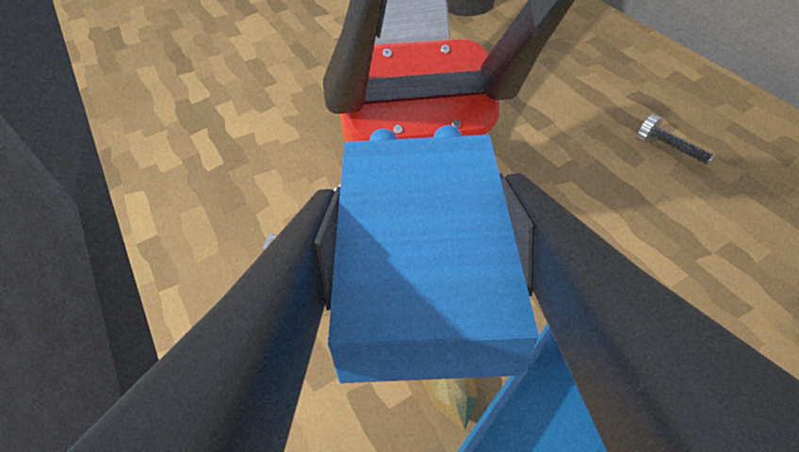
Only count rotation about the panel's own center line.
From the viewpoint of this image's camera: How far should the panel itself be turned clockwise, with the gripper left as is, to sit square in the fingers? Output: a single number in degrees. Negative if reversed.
-2

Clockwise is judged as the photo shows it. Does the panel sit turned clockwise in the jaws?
Yes
